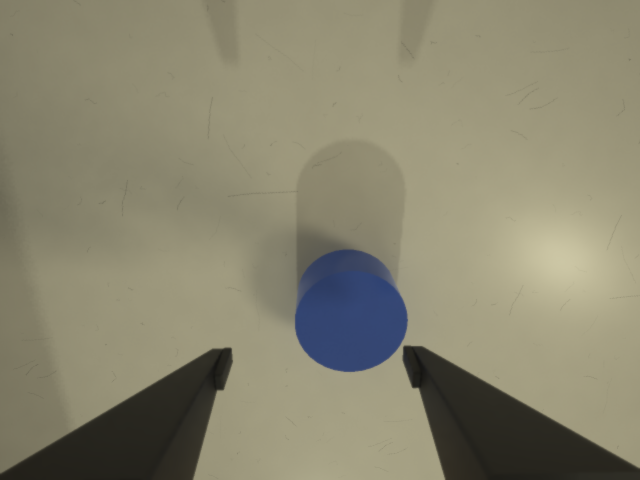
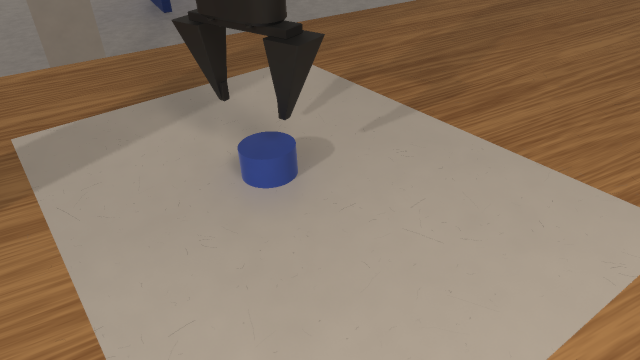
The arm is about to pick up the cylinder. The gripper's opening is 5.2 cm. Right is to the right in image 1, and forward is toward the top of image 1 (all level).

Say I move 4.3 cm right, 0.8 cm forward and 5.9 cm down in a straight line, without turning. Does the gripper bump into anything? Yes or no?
Yes
